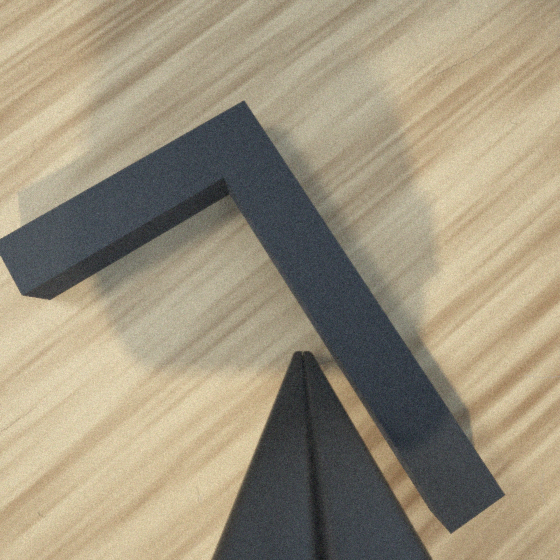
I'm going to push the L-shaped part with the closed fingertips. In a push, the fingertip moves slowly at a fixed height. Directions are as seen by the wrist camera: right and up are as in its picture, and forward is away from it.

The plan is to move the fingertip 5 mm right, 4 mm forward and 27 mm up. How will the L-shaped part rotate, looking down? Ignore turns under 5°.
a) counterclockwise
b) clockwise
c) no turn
a

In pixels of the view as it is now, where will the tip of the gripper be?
[317, 273]
